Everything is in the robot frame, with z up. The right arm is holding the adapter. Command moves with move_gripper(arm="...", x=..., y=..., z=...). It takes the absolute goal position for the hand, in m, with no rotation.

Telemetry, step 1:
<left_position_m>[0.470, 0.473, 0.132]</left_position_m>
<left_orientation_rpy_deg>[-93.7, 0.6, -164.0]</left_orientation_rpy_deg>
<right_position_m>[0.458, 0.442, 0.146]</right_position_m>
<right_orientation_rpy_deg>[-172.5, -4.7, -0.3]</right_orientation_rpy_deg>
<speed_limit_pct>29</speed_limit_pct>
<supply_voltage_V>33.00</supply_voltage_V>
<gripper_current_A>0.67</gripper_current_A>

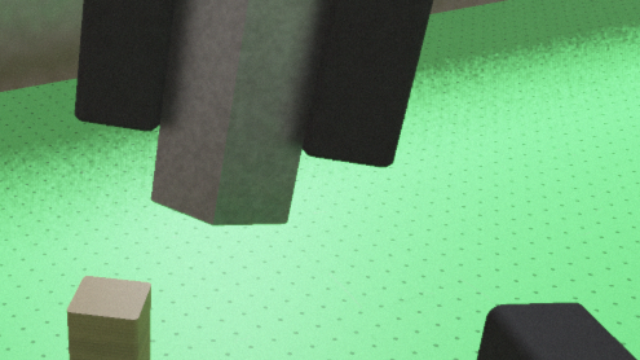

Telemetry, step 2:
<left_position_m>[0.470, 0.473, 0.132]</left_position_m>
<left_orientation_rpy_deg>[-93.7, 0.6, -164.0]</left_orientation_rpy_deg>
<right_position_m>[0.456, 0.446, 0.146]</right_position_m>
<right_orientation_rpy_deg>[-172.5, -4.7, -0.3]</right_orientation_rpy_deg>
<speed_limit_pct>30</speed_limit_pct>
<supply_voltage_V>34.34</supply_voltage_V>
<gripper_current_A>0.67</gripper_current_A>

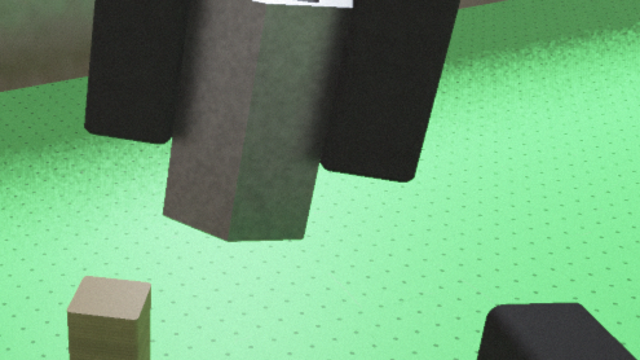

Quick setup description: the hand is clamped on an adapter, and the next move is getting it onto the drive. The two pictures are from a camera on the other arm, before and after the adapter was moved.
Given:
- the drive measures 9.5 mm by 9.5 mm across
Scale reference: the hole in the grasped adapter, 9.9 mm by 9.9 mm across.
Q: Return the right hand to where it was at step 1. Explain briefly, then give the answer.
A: Now at [0.456, 0.446, 0.146]
Move by [0.002, -0.004, 0.000]
x: 0.456 + 0.002 = 0.458
y: 0.446 - 0.004 = 0.442
z: 0.146 + 0.000 = 0.146
Answer: move_gripper(arm="right", x=0.458, y=0.442, z=0.146)

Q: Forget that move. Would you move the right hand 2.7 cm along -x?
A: move_gripper(arm="right", x=0.429, y=0.446, z=0.146)

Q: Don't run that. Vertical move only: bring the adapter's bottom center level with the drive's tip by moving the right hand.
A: move_gripper(arm="right", x=0.456, y=0.446, z=0.133)
